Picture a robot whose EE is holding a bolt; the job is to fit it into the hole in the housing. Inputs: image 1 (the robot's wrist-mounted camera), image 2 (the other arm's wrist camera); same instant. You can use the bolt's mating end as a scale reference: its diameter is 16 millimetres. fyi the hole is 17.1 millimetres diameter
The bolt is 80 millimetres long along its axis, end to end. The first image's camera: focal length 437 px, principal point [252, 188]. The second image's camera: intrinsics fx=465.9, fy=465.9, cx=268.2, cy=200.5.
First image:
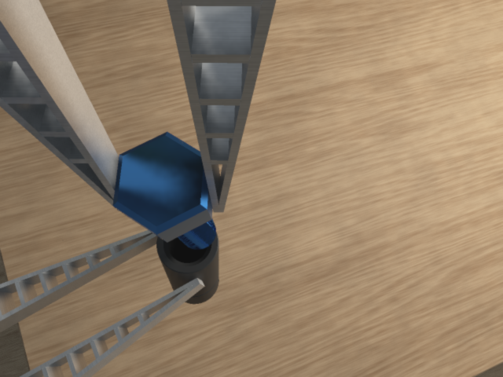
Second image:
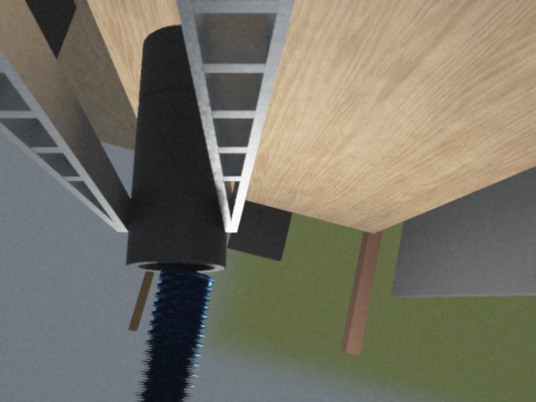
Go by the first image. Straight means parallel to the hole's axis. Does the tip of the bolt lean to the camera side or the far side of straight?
It leans to the far side, by 9°.

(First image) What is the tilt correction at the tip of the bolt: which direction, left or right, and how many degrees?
Left, 6°

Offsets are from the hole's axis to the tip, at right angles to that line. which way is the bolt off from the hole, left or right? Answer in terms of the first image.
right

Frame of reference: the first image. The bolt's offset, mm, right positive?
6 mm

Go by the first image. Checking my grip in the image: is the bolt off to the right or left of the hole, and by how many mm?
Right, 6 mm

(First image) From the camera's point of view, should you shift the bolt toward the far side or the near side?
The near side

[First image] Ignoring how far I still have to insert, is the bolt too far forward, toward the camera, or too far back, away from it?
It's too far back.
